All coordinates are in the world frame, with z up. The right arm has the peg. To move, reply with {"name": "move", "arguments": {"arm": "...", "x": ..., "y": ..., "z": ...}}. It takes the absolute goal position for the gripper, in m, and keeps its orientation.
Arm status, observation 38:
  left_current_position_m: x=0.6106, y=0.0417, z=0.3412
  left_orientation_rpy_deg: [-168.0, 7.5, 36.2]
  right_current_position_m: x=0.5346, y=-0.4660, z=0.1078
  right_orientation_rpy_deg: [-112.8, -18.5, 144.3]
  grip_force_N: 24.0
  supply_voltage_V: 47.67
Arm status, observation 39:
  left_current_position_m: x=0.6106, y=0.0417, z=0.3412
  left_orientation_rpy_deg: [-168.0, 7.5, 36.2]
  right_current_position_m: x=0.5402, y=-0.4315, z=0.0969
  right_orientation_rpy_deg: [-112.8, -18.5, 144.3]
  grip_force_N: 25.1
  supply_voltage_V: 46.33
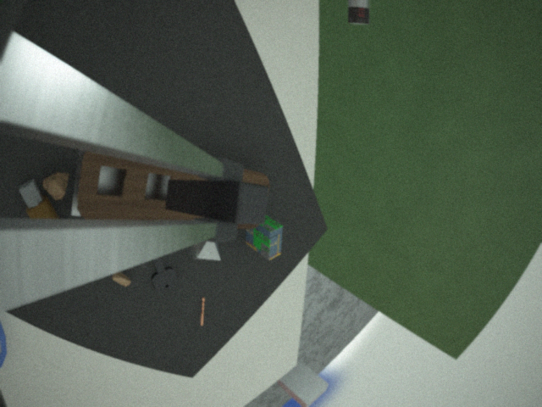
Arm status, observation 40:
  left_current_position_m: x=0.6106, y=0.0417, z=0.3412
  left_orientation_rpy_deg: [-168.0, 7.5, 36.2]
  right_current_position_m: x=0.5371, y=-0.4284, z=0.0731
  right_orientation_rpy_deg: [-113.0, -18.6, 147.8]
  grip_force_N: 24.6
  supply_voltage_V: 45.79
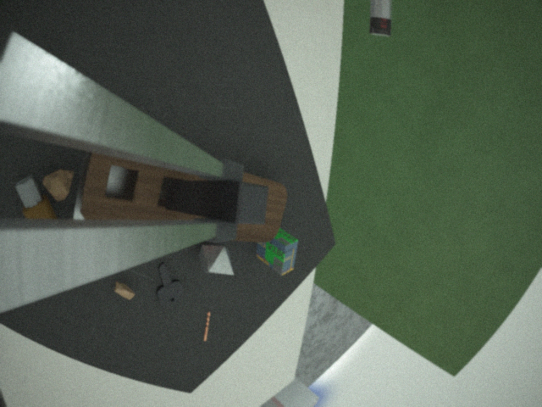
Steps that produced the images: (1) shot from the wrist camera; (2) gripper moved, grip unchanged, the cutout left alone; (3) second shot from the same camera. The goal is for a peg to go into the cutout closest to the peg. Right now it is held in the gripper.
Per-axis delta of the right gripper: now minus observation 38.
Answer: x=0.0025, y=0.0376, z=-0.0347
